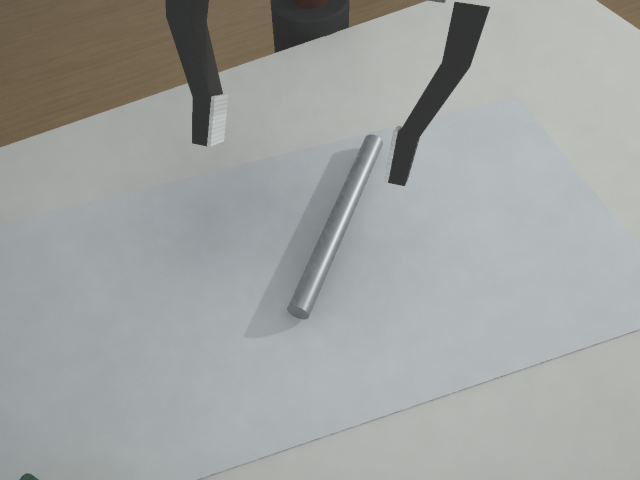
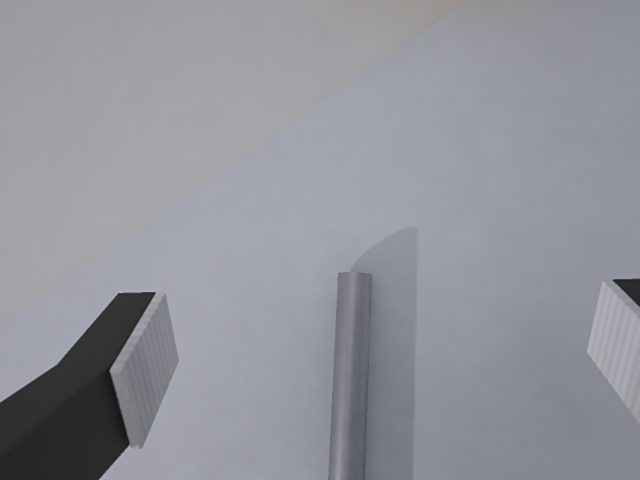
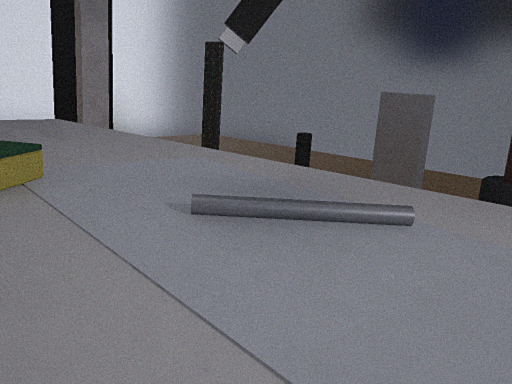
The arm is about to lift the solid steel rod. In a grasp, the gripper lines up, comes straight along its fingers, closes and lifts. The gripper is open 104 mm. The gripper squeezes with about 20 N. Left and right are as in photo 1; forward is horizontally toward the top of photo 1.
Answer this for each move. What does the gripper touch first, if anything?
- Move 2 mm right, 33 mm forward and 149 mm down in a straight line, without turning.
The table
